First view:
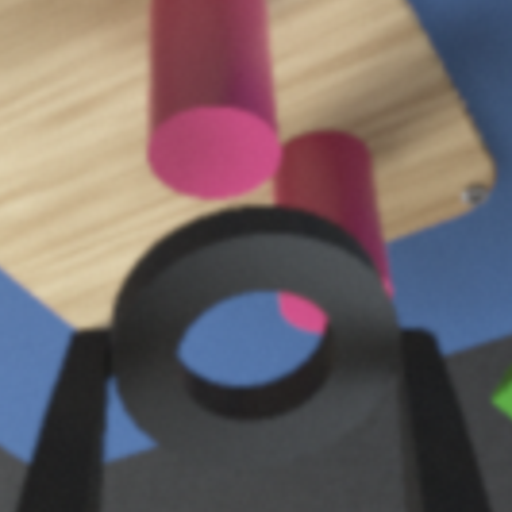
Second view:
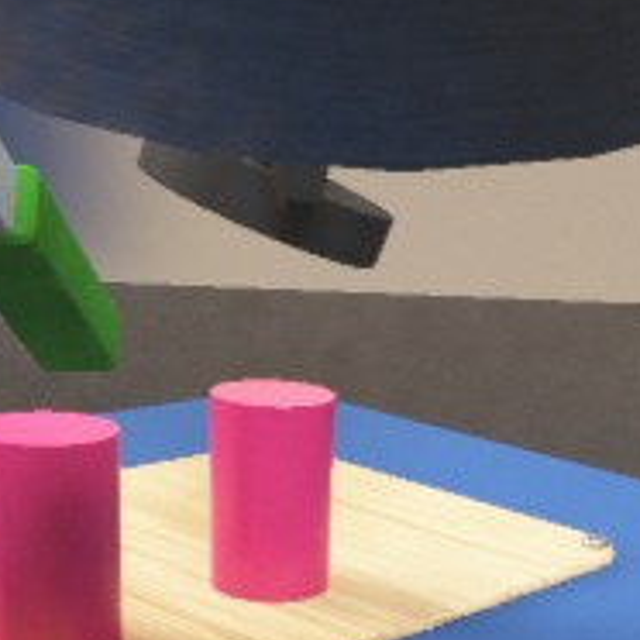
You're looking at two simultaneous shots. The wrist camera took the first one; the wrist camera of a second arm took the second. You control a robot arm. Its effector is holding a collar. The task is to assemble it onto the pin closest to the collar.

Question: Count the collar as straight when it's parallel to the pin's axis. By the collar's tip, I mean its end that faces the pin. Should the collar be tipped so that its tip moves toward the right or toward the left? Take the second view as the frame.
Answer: Its tip should move toward the right.
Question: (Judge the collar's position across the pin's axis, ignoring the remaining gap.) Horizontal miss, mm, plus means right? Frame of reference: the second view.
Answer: -2 mm
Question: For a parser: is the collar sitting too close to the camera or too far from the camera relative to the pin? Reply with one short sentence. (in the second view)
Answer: It is too close to the camera.
